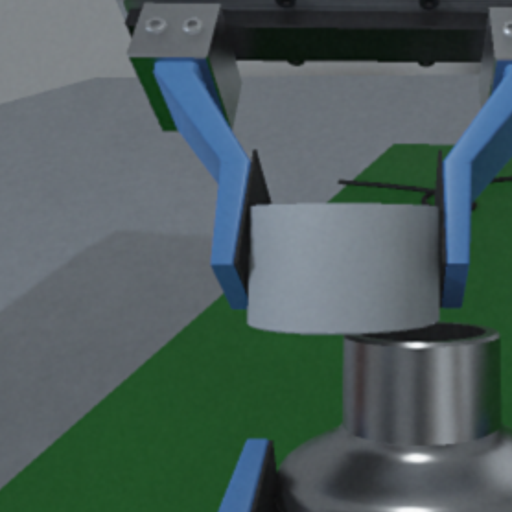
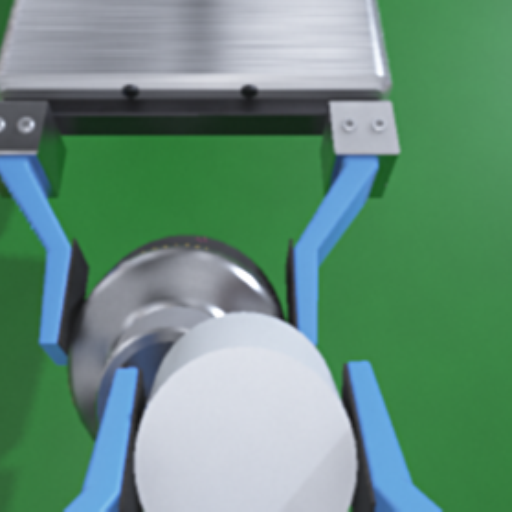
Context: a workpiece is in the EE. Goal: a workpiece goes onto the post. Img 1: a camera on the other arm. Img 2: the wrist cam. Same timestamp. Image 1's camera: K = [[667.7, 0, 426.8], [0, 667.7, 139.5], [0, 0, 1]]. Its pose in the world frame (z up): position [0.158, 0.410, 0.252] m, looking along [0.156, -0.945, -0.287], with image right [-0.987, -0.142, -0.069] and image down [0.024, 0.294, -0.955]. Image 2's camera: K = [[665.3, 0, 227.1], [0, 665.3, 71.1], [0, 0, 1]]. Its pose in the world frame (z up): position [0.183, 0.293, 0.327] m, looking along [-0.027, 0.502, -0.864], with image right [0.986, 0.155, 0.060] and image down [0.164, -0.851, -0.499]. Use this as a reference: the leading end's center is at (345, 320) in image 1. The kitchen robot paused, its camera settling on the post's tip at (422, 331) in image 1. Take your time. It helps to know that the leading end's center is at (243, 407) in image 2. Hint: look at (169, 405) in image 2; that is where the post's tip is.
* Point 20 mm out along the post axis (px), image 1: (421, 225)
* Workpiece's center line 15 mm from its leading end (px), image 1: (346, 240)
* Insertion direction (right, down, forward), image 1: [0.00, 0.99, -0.14]
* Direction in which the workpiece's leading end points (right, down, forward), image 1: [0.00, 0.99, -0.14]
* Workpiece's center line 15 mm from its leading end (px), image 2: (244, 443)
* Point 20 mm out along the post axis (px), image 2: (157, 454)
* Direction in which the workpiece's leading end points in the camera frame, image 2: [0.01, 0.09, 1.00]
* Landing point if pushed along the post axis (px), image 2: (243, 403)
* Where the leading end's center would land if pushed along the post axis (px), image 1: (344, 331)
